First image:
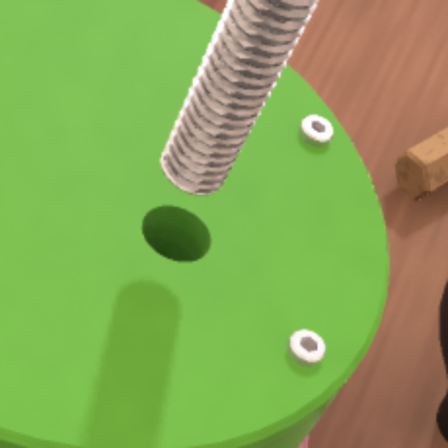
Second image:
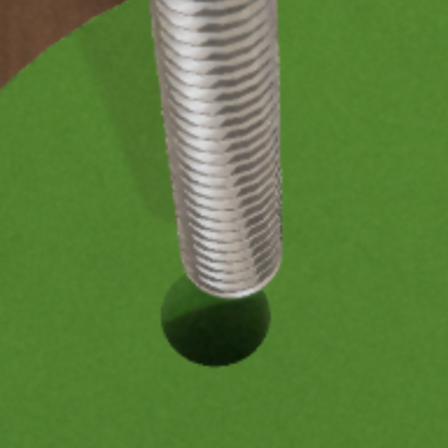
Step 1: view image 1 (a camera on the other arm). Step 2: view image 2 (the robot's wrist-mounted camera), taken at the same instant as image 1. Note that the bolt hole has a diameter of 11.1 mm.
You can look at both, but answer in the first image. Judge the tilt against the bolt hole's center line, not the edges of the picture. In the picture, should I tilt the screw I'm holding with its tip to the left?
No
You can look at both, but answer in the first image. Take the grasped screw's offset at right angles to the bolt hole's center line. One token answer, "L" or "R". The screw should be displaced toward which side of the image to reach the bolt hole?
R
